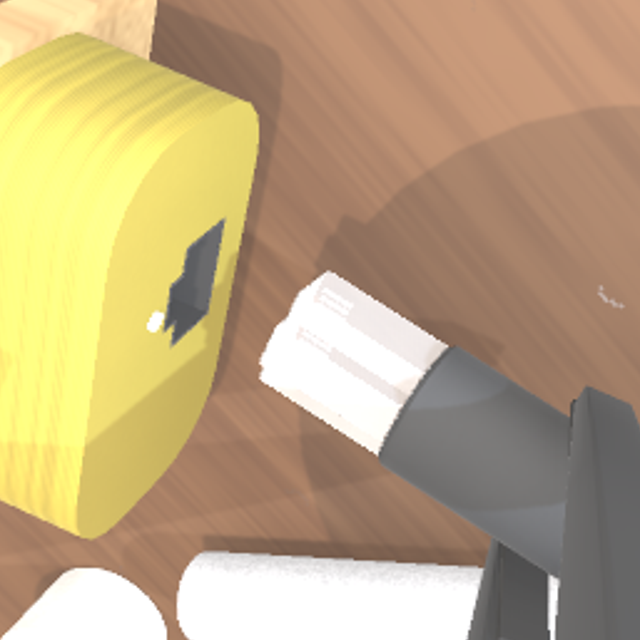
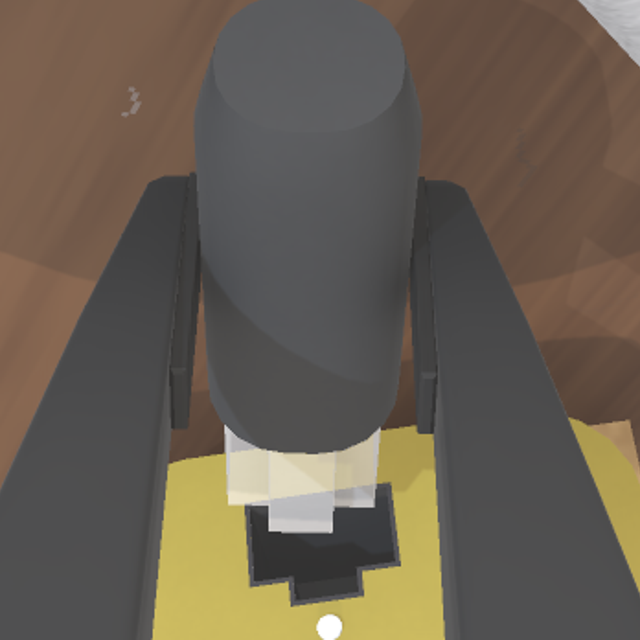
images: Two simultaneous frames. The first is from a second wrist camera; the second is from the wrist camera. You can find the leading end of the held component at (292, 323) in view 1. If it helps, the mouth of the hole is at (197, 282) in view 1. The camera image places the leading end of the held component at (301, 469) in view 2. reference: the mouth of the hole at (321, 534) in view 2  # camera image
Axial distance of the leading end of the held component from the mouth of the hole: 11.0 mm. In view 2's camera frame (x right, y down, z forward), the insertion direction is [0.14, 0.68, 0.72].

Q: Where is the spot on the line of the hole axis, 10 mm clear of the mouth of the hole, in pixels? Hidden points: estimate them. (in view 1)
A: (284, 320)
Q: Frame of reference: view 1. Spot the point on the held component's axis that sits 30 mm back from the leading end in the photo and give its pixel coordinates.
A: (538, 481)
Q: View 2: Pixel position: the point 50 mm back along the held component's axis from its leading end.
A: (308, 93)
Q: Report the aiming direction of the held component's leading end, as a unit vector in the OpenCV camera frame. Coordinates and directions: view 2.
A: [-0.01, 0.65, 0.76]
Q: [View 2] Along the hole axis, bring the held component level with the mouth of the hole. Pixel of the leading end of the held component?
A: (320, 534)
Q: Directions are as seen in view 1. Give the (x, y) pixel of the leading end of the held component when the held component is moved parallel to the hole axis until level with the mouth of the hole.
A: (197, 282)
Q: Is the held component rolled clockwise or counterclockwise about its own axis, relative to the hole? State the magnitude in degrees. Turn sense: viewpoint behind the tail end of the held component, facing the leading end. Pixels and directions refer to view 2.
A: clockwise, 6 degrees
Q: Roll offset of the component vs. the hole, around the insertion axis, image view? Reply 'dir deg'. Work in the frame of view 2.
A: cw 6
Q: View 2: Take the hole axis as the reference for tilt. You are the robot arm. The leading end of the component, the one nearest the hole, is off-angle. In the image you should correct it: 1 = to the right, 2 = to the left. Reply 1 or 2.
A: 1
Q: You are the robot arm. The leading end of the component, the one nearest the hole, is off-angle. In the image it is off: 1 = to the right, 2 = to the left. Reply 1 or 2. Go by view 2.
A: 2
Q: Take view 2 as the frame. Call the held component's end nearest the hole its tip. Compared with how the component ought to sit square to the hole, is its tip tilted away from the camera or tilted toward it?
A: Away from the camera
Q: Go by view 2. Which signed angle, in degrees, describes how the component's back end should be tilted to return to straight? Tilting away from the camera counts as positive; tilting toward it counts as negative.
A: +5°
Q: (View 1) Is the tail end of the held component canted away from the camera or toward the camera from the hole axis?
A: away
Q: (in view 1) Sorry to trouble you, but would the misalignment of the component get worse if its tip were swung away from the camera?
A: No
